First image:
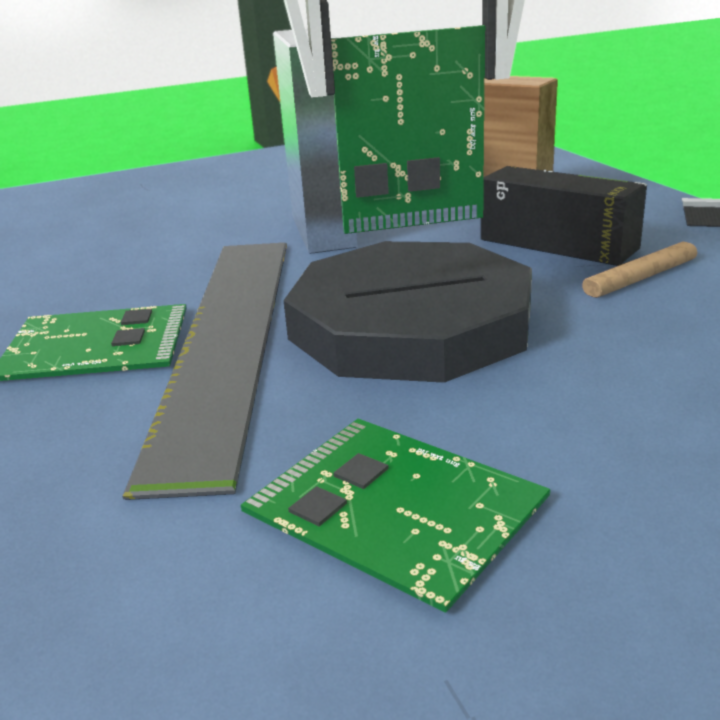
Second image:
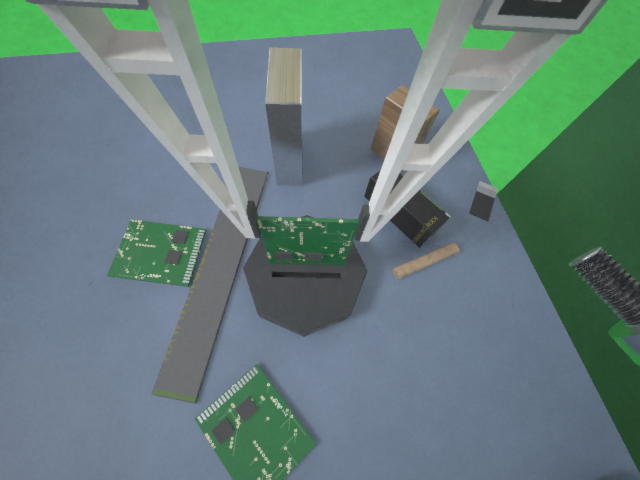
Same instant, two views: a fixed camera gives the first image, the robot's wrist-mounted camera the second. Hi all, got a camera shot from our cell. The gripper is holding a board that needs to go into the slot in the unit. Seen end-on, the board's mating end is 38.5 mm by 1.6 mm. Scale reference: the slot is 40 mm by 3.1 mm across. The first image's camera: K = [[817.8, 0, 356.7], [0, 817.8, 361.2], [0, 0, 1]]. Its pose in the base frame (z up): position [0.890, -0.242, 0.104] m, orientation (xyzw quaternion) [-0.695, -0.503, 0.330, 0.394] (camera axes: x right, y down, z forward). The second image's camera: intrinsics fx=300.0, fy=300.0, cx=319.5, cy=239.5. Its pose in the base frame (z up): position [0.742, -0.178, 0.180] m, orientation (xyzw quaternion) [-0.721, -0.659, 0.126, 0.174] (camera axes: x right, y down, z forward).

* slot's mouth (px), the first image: (415, 286)
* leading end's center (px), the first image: (413, 225)
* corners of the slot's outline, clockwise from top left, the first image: (345, 293), (482, 275), (485, 279), (346, 297)
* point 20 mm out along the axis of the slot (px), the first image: (413, 218)
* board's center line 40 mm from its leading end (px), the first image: (409, 71)
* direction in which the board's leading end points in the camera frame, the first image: [0.06, 0.88, 0.47]
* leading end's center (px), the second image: (307, 264)
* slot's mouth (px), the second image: (306, 274)
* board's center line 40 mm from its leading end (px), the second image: (308, 230)
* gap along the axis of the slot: 0.0180 m
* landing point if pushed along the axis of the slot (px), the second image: (306, 274)
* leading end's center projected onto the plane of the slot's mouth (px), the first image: (415, 286)
